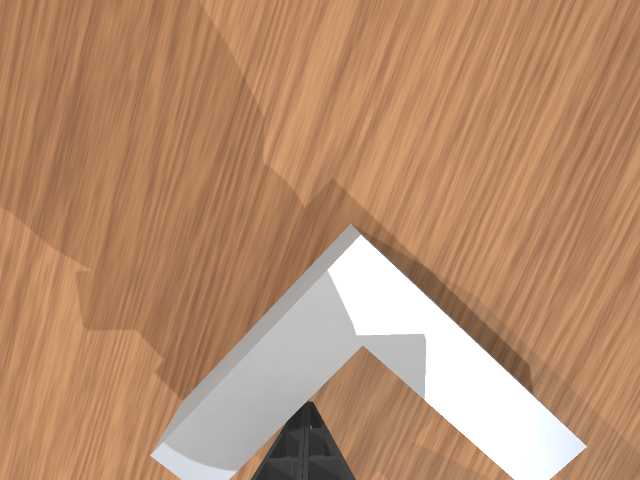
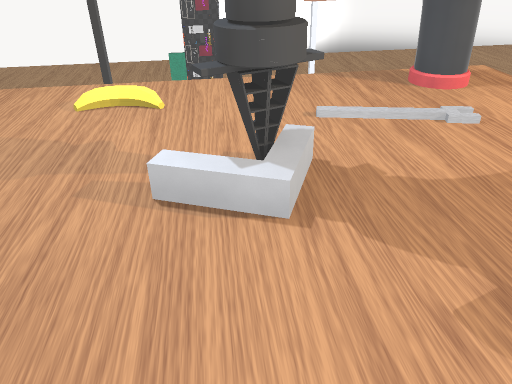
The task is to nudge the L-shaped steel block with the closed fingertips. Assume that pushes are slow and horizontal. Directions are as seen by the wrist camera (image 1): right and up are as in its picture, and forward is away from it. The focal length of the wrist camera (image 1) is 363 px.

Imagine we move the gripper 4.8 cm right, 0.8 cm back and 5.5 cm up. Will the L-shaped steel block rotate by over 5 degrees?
No
